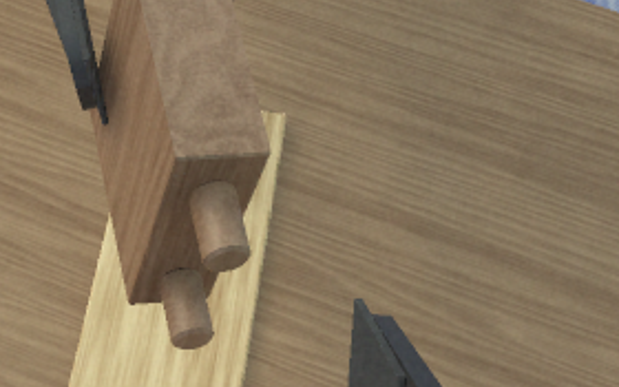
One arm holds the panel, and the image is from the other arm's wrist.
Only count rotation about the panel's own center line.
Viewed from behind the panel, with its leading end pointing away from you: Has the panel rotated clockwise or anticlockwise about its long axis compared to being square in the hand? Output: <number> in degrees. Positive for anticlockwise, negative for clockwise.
18
